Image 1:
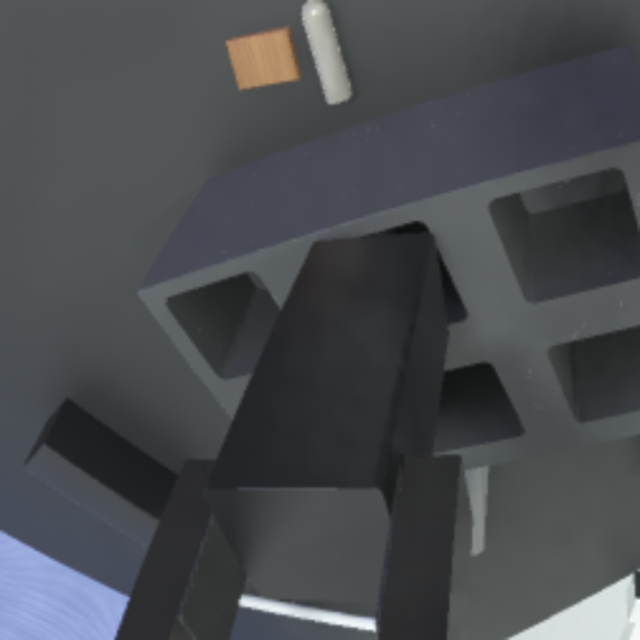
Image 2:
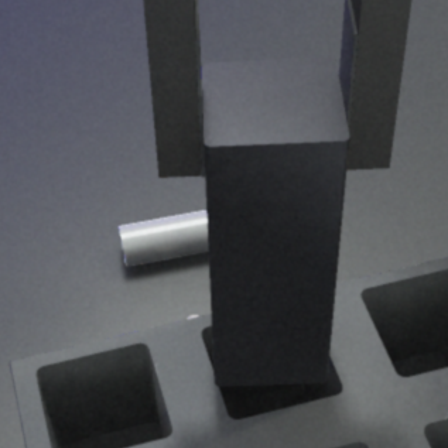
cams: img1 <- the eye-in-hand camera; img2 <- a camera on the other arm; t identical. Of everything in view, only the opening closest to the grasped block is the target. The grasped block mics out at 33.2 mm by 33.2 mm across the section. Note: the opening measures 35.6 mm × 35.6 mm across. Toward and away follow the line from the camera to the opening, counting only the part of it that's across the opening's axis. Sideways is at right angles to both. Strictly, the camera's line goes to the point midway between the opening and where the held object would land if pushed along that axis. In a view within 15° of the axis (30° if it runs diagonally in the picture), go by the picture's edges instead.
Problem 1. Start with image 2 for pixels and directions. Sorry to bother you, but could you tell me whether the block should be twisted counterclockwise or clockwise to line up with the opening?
Counterclockwise

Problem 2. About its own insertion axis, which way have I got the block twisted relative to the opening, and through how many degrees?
Clockwise, through 14 degrees.

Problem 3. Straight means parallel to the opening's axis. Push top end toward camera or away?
toward

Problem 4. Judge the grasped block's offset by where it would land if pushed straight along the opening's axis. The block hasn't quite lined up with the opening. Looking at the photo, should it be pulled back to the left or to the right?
It should be pulled back to the right.

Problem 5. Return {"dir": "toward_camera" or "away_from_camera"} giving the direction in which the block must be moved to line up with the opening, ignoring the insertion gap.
{"dir": "toward_camera"}

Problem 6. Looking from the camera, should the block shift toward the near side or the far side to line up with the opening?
Near side

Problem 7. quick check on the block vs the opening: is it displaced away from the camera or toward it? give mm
away from the camera, 3 mm
